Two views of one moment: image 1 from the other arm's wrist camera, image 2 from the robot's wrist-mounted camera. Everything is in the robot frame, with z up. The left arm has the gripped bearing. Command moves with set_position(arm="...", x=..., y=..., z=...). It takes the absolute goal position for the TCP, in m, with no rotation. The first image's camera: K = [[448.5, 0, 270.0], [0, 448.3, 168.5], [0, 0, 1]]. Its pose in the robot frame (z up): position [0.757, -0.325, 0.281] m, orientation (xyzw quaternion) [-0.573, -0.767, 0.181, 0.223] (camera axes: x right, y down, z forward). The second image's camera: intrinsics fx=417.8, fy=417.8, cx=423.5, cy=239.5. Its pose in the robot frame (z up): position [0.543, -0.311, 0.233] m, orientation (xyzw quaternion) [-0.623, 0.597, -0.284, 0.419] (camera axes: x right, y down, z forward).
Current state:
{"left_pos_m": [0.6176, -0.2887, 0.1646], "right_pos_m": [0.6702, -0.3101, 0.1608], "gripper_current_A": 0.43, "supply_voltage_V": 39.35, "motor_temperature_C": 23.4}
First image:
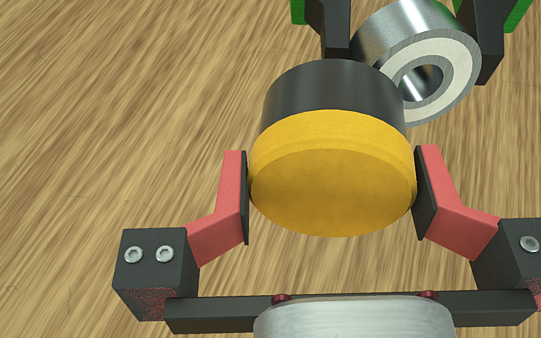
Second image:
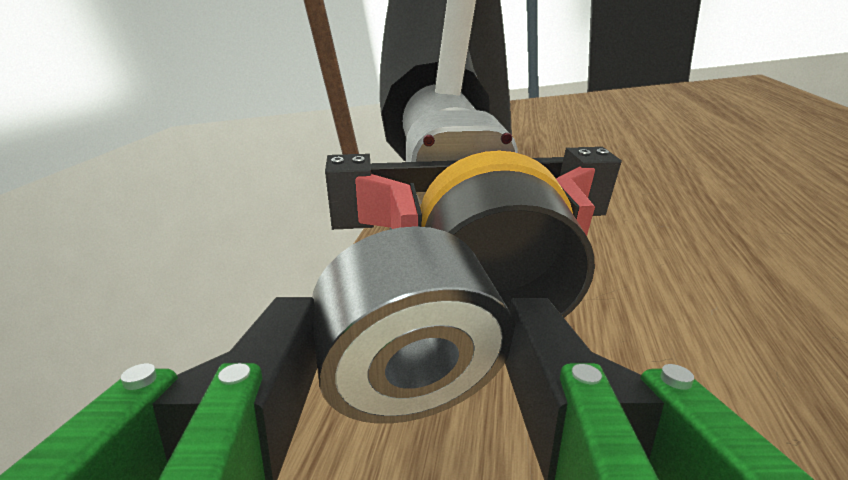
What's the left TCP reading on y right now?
-0.2887 m
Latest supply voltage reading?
39.35 V
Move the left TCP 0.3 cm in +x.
set_position(arm="left", x=0.6206, y=-0.2887, z=0.1646)
